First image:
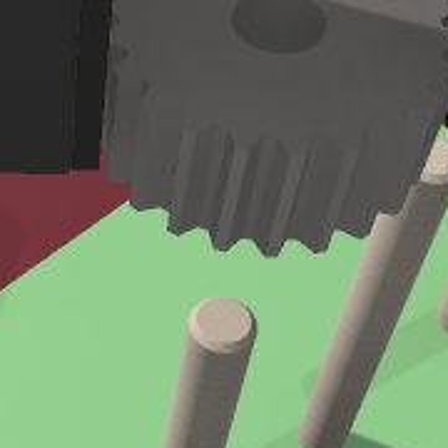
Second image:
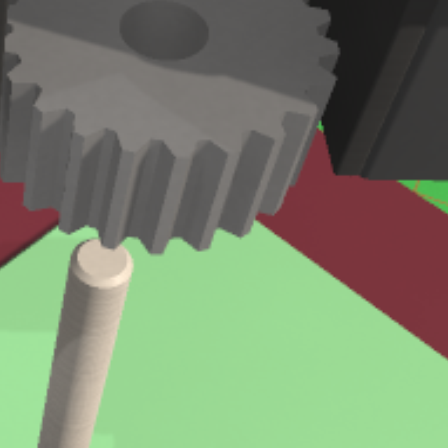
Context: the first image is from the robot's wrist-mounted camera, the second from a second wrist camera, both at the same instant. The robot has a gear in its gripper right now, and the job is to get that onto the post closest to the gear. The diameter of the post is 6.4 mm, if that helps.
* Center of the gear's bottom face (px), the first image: (255, 128)
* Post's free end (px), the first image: (224, 320)
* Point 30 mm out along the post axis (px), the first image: (279, 86)
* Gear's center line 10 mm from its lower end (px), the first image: (276, 33)
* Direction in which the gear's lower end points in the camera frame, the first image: [0.04, 0.59, 0.81]
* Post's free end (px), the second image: (102, 258)
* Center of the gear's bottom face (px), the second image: (141, 131)
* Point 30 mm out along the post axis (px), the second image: (149, 31)
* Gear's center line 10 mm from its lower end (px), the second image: (161, 41)
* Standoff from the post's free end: 22.1 mm
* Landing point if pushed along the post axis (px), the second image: (107, 285)
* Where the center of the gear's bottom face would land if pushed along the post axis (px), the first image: (218, 290)
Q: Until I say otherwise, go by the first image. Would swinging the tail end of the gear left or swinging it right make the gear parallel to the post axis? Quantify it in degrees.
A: 0°
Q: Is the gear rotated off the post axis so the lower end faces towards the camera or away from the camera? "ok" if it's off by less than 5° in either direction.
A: ok
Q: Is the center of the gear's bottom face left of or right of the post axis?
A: Left
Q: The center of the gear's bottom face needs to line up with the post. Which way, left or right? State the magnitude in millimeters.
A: 1.1 mm right
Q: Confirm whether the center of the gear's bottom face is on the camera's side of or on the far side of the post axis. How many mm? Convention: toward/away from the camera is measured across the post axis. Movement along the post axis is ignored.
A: 3.3 mm to the far side
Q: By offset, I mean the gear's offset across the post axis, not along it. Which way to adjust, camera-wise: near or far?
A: Near.
